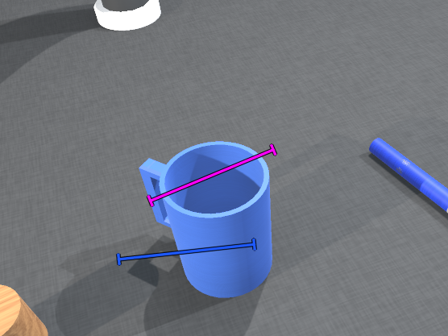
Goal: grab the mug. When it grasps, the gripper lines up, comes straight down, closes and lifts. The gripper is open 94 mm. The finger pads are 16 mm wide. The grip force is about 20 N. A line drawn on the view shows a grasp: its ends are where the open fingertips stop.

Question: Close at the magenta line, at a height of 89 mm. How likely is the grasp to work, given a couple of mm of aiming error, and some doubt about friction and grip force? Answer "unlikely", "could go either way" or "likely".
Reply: likely
